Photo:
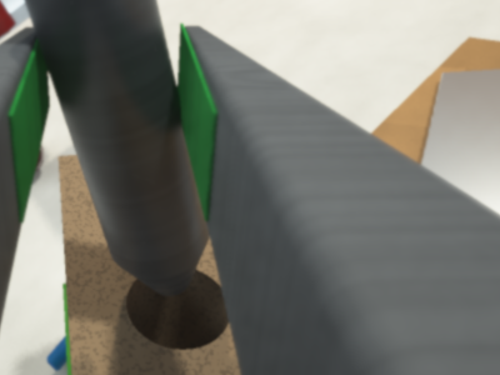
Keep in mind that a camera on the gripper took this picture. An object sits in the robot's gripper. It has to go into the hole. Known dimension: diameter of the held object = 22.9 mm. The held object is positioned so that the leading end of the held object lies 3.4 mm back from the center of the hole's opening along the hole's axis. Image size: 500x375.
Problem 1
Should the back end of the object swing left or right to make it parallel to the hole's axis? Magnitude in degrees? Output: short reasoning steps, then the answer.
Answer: Tip at [171, 280]
50 mm back along its center line: [118, 93]
If it were straight, that would be at [181, 86]
The difference has a component of 62.8 px left
At about 5.16 px/mm, that's 62.8 / 5.16 = 12.2 mm
Its back end leans asin(12.2 / 50) = 14° that way, so its tip points right
So: right, 14°
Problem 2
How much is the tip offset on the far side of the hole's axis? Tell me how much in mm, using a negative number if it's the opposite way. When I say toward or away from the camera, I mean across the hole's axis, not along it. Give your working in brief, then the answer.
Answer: Tip at [171, 280], hole at [177, 303]
Gap along the axis ≈ 3.4 mm
Pushed straight in, it lands at [171, 291]
Its miss has a component of 11.9 px to the far side
Scale that way ≈ 3.41 px/mm
Offset = 11.9 / 3.41 = 3.5 mm
So: 3.5
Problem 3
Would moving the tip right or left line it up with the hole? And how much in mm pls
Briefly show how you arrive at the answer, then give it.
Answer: Tip at [171, 280], hole at [177, 303]
Gap along the axis ≈ 3.4 mm
Pushed straight in, it lands at [171, 291]
Its miss has a component of 7.5 px left
Scale that way ≈ 4.35 px/mm
Offset = 7.5 / 4.35 = 1.7 mm
So: right, 1.7 mm
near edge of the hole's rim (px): [175, 349]
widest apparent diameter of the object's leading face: 39 px
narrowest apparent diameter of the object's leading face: 30 px
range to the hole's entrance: 13.1 cm
